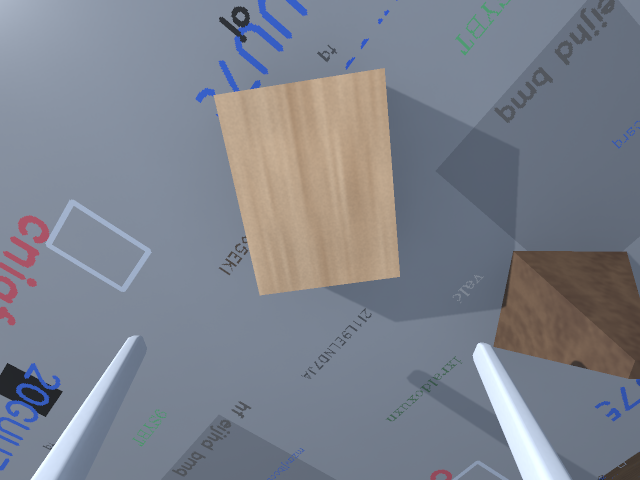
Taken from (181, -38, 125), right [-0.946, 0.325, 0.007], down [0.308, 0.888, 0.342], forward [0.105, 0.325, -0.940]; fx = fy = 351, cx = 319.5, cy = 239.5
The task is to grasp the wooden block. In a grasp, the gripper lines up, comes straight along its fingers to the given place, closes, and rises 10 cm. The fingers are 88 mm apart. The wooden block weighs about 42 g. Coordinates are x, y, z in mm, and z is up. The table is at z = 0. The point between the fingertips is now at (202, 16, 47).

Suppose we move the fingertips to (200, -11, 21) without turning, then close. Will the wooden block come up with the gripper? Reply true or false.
true

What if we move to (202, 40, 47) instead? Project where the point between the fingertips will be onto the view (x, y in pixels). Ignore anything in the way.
(338, 411)
